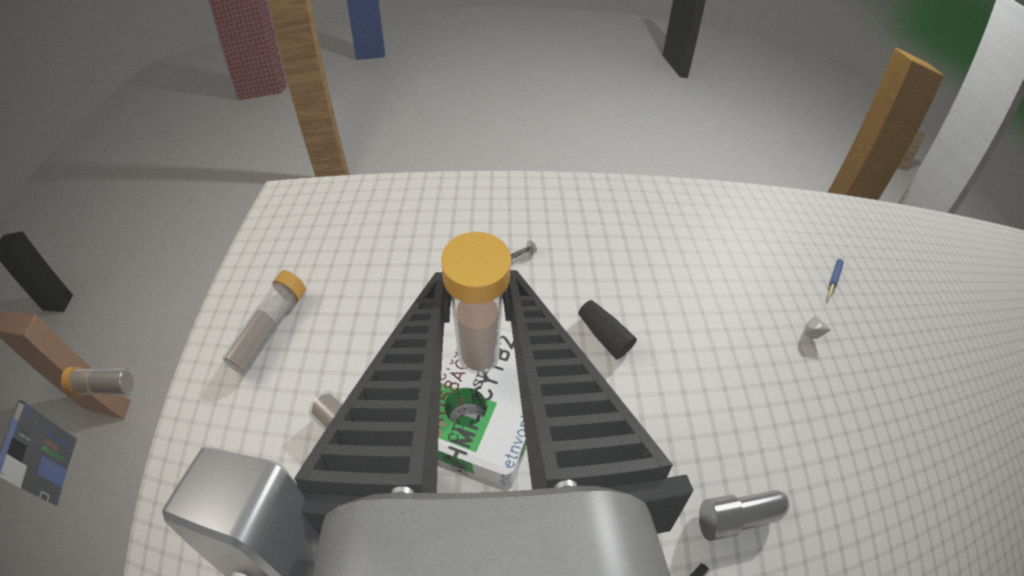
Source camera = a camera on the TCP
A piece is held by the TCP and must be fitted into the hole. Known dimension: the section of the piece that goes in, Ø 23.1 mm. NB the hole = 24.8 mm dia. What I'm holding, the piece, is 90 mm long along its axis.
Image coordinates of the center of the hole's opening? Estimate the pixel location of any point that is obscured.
(465, 406)
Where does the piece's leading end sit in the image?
(478, 356)
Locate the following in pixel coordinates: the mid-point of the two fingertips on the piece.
(476, 281)
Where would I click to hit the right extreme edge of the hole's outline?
(486, 403)
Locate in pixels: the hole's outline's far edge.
(463, 387)
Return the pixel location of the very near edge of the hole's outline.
(468, 425)
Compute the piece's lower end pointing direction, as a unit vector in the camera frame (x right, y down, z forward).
[-0.05, 0.57, 0.82]
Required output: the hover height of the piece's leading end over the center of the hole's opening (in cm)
1.95
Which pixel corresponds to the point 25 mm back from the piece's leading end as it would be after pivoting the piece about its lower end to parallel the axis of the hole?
(476, 332)
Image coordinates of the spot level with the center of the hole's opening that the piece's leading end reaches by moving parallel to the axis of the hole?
(480, 372)
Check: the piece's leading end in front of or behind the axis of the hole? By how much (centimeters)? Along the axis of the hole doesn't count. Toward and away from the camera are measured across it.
2.11 cm behind
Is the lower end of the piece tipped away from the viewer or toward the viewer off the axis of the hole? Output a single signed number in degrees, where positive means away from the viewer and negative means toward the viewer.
5
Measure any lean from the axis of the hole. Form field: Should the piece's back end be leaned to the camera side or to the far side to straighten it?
The back end should be leaned 5° to the far side.
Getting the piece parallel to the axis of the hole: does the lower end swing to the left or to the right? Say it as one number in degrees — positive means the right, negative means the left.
1
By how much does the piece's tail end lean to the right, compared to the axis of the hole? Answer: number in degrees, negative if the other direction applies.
1
